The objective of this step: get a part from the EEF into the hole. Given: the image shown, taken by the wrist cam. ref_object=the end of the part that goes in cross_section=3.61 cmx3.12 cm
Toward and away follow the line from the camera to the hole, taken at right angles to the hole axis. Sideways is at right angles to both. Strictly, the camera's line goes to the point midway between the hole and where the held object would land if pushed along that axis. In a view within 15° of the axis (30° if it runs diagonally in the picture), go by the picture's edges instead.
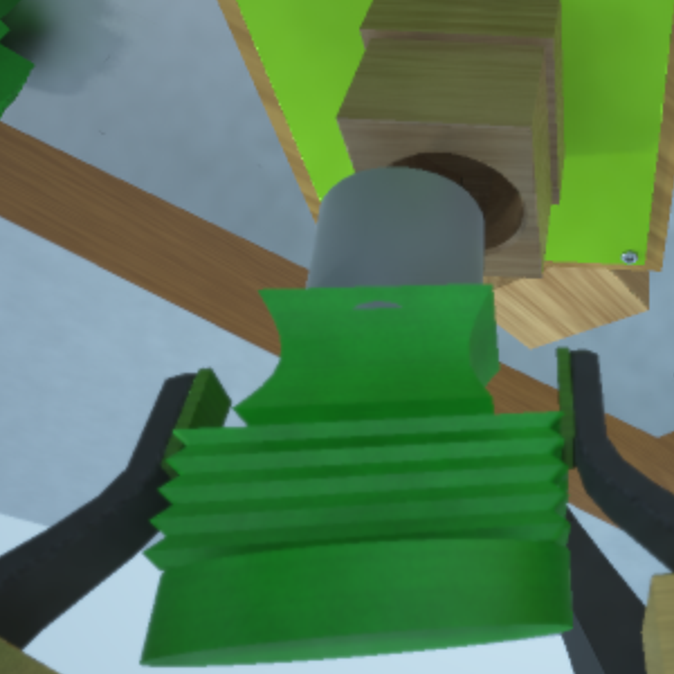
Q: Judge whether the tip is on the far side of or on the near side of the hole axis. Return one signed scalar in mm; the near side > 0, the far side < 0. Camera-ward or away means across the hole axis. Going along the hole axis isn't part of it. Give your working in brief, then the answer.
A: Tip at (404, 215), hole at (451, 209)
Gap along the axis ≈ 11.1 mm
Pushed straight in, it lands at (416, 176)
Its miss has a component of 21.9 px to the near side
Scale that way ≈ 3.15 px/mm
Offset = 21.9 / 3.15 = 7.0 mm
Answer: 7.0
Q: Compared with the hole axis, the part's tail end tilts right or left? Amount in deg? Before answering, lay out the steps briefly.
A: Tip at (404, 215)
50 mm back along its center line: (382, 466)
If it were straight, that would be at (332, 455)
The difference has a component of 51.3 px right
At about 6.64 px/mm, that's 51.3 / 6.64 = 7.7 mm
Its tail end leans asin(7.7 / 50) = 9° that way, so its tip points left
Answer: Right, 9°
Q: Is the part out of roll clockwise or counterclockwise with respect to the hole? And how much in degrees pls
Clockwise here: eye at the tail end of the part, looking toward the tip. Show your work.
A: Across its tip, its midline runs from (327, 216) to (479, 215)
Matched to the hole, that would run from (328, 219) to (479, 212)
So it's rolled about 4° clockwise
Answer: Clockwise, 4°
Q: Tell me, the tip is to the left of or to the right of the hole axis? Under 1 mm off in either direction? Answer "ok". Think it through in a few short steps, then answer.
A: Tip at (404, 215), hole at (451, 209)
Gap along the axis ≈ 11.1 mm
Pushed straight in, it lands at (416, 176)
Its miss has a component of 42.1 px left
Scale that way ≈ 4.84 px/mm
Offset = 42.1 / 4.84 = 8.7 mm
Answer: Left
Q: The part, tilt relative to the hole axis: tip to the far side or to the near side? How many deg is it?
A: Near side, 3°
